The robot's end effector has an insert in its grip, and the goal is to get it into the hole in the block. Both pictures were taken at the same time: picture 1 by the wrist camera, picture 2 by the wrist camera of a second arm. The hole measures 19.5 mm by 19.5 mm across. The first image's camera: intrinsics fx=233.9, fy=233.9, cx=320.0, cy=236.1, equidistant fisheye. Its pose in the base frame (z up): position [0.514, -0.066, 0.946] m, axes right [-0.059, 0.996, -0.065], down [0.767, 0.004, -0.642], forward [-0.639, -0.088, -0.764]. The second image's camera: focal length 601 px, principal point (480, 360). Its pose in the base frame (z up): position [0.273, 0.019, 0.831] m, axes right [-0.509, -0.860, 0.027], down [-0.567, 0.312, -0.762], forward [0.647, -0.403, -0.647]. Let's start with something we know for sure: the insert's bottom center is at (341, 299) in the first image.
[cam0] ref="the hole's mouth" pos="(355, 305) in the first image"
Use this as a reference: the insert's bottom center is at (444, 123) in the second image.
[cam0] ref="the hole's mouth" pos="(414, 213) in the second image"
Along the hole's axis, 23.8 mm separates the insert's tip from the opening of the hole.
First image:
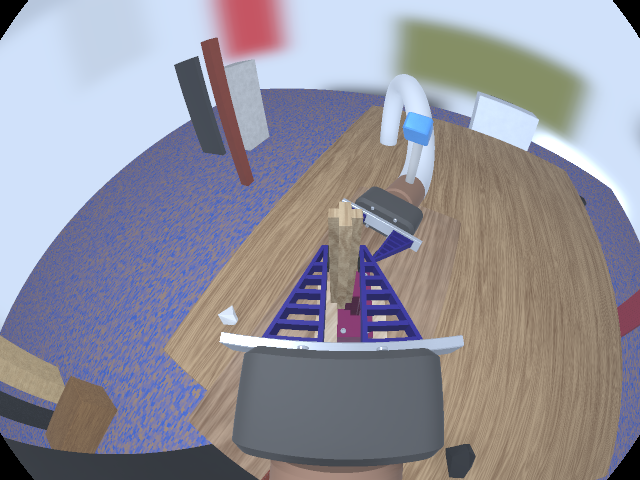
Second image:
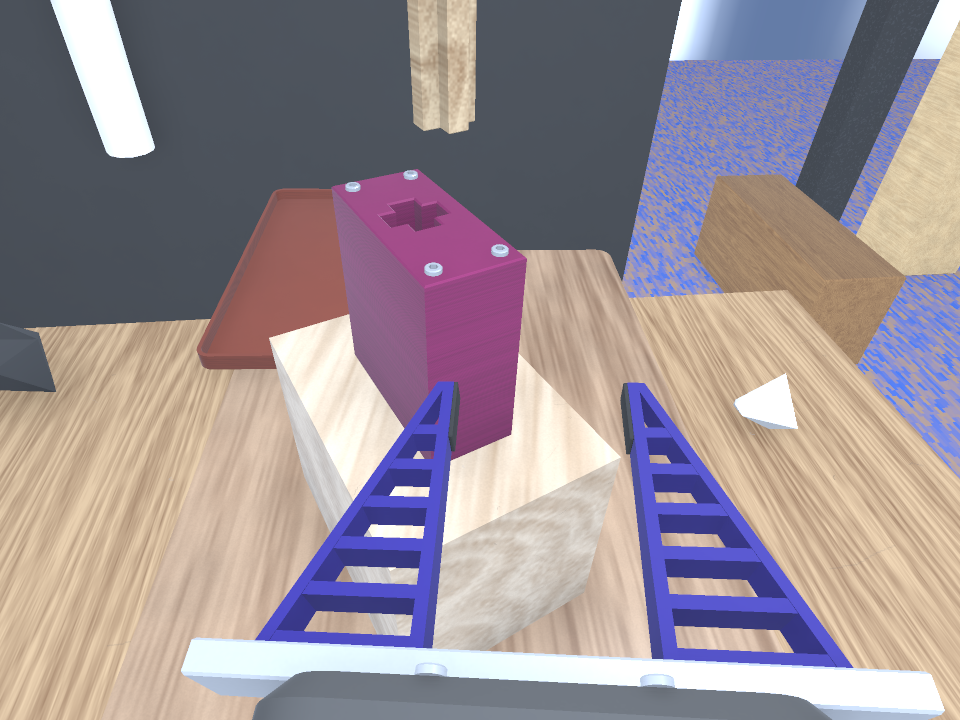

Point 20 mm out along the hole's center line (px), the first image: (356, 296)
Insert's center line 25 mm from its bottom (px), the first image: (341, 285)
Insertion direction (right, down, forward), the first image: [0.06, 0.64, 0.76]
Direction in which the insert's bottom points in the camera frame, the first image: [0.05, 0.65, 0.76]
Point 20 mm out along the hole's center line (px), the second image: (411, 149)
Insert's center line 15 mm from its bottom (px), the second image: (443, 68)
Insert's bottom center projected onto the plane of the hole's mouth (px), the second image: (445, 198)
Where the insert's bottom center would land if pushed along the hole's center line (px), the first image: (340, 310)
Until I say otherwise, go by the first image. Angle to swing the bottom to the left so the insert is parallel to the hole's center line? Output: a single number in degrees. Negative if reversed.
-1
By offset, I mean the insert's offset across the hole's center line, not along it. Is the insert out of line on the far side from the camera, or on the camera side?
On the camera side, 6.2 mm.
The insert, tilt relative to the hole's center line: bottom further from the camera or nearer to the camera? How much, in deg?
Nearer, 1°
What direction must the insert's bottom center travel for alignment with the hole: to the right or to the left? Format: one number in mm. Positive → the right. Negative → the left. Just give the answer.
12.9
